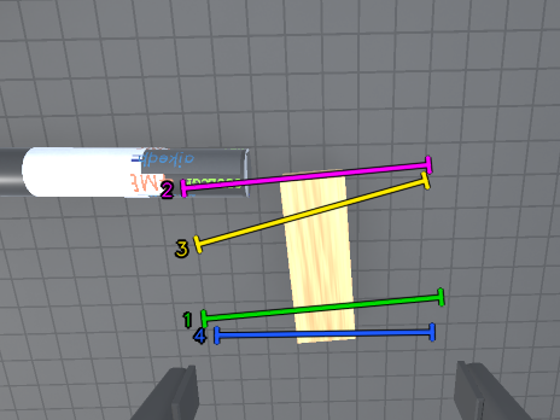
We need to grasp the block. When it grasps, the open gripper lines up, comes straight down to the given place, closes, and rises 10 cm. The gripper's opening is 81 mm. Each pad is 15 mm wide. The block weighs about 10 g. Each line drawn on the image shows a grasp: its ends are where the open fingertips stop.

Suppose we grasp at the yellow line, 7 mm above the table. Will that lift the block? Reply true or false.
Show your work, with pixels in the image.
Open fingertips: [197, 244] and [425, 180]
Way in: clear.
The fingers overlap it by 7 mm from their tips.
Width at the pads: 22 mm
Once gripped, the pads press on it head-on.
Weight: about 10 g
Center of mass: [319, 257], 17 mm horizontally from the middle of where it's gripped
The pads can hold that.
Answer: true
